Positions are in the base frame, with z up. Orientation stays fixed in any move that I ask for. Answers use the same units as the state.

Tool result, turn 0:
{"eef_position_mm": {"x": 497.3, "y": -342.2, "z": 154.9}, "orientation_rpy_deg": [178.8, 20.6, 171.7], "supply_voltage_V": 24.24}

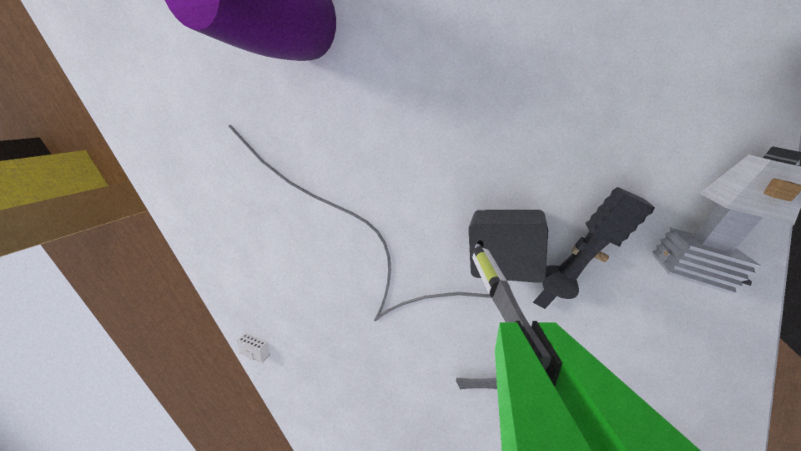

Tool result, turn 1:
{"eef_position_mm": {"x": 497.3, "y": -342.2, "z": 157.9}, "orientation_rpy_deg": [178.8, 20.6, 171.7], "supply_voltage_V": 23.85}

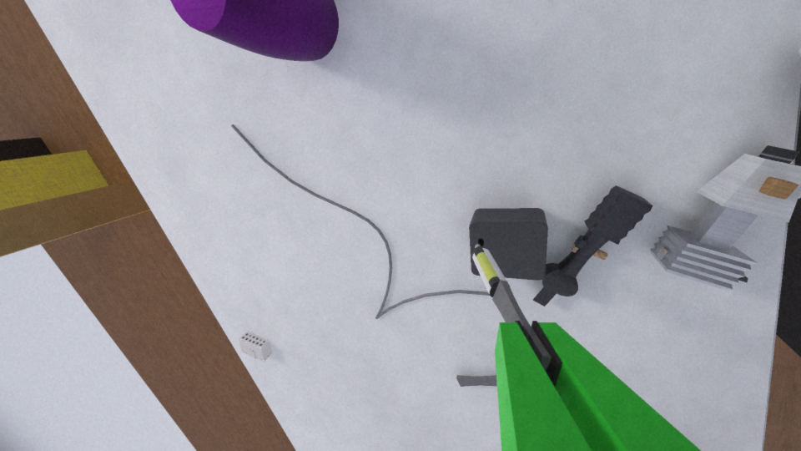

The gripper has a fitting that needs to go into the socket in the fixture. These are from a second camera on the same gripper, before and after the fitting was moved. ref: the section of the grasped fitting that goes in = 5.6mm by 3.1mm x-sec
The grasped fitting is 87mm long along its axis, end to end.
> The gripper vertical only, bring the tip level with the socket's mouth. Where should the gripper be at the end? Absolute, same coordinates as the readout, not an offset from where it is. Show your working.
Now at {"x": 497.3, "y": -342.2, "z": 157.9}
Move by {"x": 0.0, "y": 0.0, "z": -18.6}
x: 497.3 + 0.0 = 497.3
y: -342.2 + 0.0 = -342.2
z: 157.9 - 18.6 = 139.3
=> {"x": 497.3, "y": -342.2, "z": 139.3}

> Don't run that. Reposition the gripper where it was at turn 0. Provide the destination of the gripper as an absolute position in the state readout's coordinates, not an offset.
{"x": 497.3, "y": -342.2, "z": 154.9}
